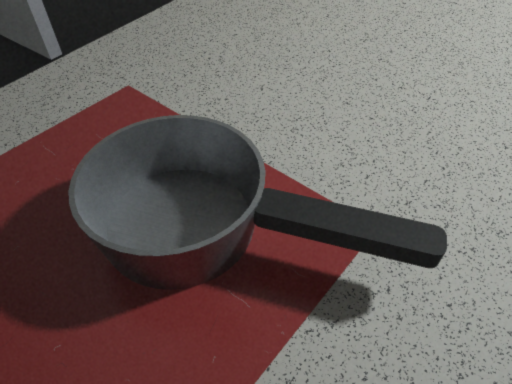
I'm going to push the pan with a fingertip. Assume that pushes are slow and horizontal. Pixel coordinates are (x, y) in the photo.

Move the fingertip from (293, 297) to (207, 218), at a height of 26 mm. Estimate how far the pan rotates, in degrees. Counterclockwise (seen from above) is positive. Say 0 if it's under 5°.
0
